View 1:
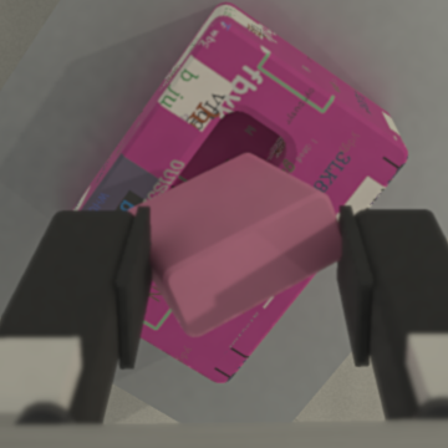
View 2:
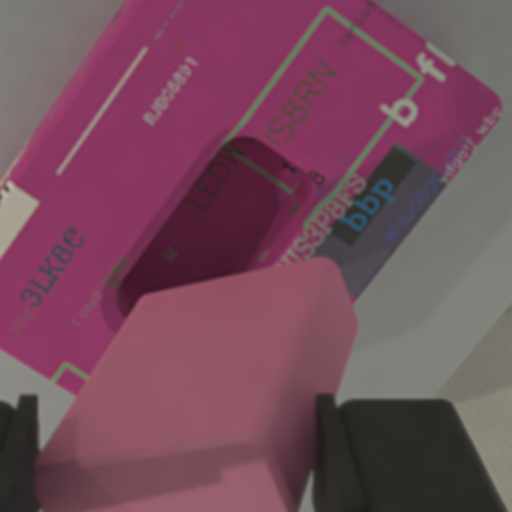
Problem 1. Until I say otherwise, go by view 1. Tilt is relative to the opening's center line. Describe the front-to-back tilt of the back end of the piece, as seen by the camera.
Leaning toward the camera

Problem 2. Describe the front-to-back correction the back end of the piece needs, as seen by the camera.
Leaning away from the camera

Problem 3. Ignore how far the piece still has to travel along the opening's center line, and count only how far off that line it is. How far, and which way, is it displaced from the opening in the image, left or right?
3.5 mm left

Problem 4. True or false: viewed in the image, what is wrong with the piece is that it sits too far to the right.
False

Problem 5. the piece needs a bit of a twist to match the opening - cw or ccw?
ccw

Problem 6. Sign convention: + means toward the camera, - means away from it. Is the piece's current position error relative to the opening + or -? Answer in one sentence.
The error is +.

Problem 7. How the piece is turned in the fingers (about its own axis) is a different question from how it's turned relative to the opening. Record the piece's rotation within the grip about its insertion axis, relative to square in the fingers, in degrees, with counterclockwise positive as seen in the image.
+23°

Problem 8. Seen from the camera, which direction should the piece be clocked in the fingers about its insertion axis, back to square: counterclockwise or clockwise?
clockwise

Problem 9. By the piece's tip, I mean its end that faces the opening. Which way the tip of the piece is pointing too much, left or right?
It points too much to the left.
